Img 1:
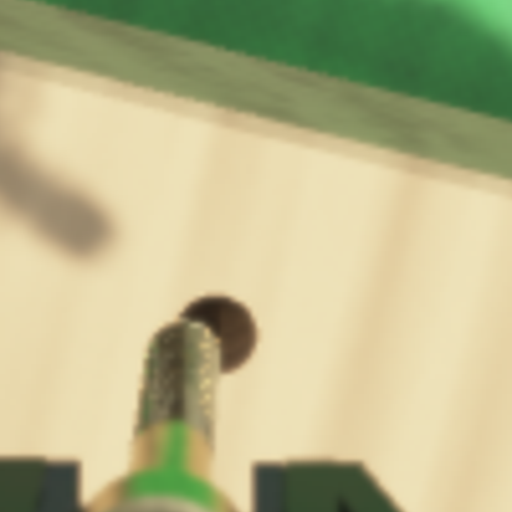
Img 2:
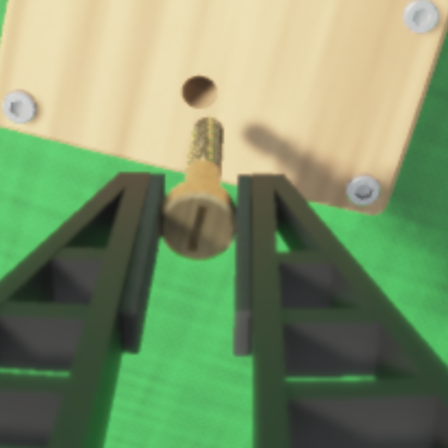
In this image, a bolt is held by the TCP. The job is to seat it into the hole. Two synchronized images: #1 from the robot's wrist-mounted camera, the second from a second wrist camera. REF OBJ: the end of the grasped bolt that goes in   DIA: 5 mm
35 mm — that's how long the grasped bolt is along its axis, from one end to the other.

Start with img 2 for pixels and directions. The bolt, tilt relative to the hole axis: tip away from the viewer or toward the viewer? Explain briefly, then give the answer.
If it were straight, the bolt would be seen about 24° from end-on
It's seen about 20° from end-on
Its back end leans 24 - 20 = 4° toward the viewer, so its tip points away from the viewer
Answer: Away
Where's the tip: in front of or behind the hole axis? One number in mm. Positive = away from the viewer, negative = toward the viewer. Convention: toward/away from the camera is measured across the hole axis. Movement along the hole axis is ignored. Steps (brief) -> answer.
Img 2: tip at x=208, y=131, hole at x=199, y=92
Img 1: tip at x=183, y=354, hole at x=215, y=335
Let g be the gap along the axis, d the offset away from img 2's camera, and s the offset to the right in img 2
s ≈ 2.1 mm
In img 2 it looks 5.8 mm out along the axis: 0.38 g + 0.93 d - 0.02 s = 5.8
In img 1 it looks 1.4 mm out along the axis: 0.27 g - 0.96 d - 0.04 s = 1.4
Solving: g = 11.3 mm, d = 1.6 mm
Answer: 1.6
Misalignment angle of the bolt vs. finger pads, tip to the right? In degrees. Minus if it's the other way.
0
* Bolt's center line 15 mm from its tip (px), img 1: x=173, y=440
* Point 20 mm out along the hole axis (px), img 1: x=208, y=421
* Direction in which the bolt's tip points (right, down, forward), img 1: [0.01, -0.20, 0.98]
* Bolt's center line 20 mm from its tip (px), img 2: x=202, y=181
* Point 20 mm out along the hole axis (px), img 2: x=192, y=143
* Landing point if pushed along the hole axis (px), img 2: x=211, y=102
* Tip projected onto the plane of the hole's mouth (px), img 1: x=188, y=309
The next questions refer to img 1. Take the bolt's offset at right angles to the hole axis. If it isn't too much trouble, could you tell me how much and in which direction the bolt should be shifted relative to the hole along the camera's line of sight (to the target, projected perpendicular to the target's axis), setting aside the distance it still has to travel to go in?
1.7 mm away from the camera
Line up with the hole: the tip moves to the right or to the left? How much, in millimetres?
2.1 mm right
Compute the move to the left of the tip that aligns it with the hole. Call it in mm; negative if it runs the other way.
-2.1
